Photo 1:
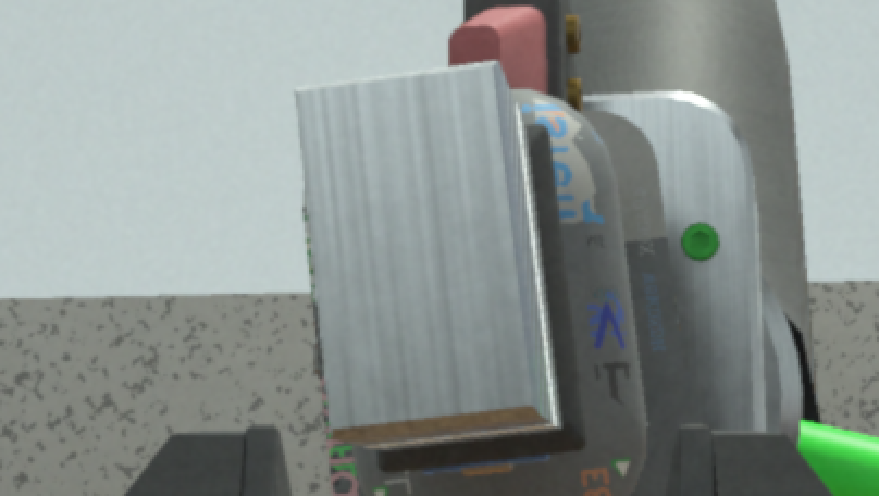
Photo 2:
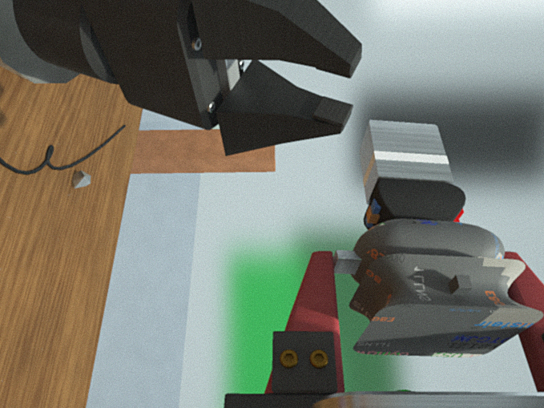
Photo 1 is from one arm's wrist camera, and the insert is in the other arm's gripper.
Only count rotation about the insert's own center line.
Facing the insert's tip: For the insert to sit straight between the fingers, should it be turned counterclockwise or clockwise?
clockwise
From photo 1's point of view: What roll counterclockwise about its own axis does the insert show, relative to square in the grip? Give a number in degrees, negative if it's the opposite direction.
+5
